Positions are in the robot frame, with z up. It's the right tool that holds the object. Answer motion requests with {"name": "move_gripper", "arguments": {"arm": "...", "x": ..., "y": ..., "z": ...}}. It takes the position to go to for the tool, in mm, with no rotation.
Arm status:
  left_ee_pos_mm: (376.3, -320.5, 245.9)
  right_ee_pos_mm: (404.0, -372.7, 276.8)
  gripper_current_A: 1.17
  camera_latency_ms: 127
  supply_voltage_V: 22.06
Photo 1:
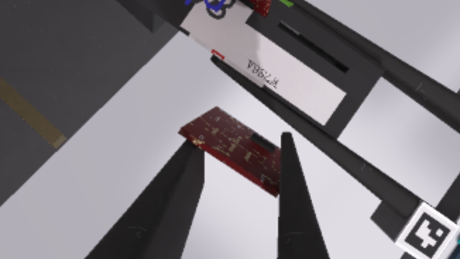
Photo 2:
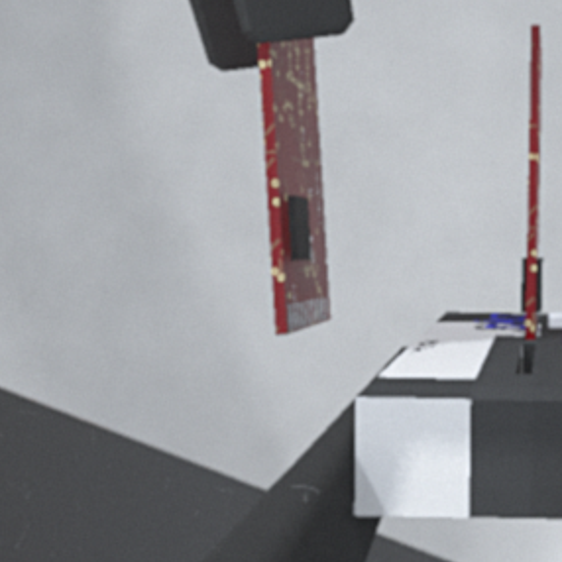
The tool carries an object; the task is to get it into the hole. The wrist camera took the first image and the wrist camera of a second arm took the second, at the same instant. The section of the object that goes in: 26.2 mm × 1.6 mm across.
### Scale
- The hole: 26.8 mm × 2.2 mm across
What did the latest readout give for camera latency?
127 ms

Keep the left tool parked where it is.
{"name": "move_gripper", "arguments": {"arm": "left", "x": 376.3, "y": -320.5, "z": 245.9}}
